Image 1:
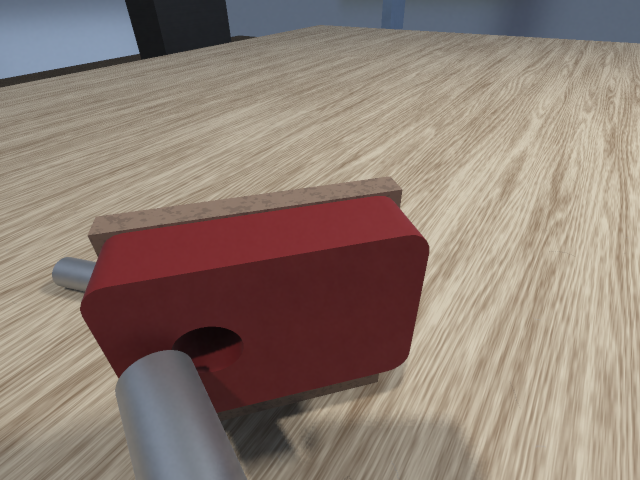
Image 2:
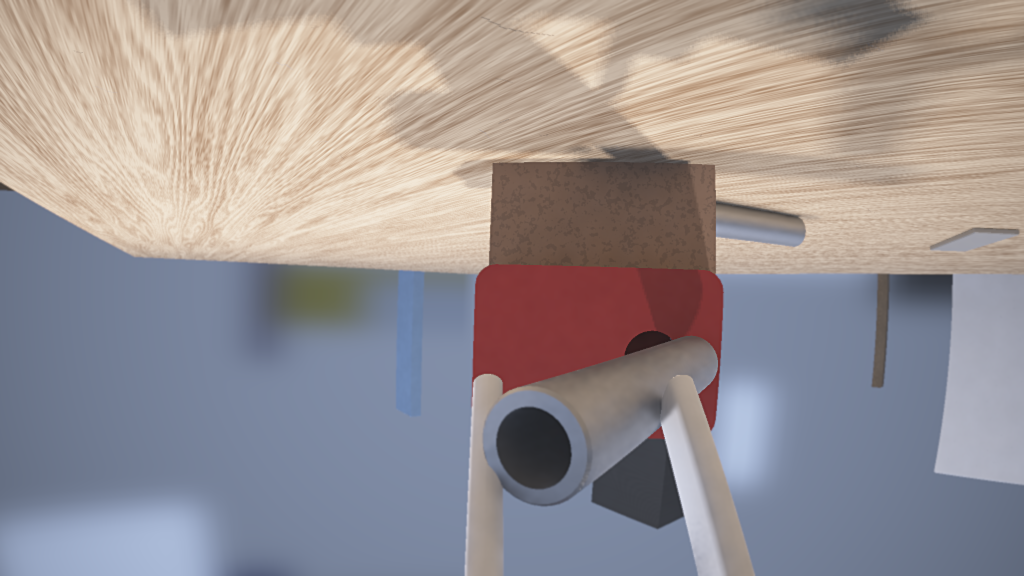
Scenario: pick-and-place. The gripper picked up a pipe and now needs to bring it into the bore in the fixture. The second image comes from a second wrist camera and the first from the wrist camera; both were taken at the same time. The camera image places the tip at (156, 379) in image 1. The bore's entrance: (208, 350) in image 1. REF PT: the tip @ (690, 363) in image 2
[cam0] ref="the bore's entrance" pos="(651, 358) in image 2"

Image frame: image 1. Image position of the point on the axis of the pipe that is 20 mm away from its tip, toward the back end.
(183, 456)
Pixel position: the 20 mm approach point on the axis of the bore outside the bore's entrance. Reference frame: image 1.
(209, 430)
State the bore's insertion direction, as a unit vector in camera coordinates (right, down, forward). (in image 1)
[-0.25, -0.57, 0.78]
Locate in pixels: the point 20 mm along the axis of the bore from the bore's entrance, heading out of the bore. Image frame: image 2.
(655, 367)
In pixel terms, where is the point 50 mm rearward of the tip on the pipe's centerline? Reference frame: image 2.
(638, 393)
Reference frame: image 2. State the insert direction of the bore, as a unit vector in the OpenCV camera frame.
[0.21, 0.02, 0.98]
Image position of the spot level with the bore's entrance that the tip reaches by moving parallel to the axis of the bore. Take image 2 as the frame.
(688, 361)
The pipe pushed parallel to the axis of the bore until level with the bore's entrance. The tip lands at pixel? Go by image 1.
(158, 359)
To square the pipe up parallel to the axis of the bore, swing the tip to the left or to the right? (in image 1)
right
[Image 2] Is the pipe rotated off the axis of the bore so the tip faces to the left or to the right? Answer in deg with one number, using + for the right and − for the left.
20
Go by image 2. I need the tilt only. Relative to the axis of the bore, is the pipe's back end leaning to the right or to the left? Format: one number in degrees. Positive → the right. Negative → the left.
-20
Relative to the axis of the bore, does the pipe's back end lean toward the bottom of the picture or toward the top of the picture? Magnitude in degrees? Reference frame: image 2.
0 deg
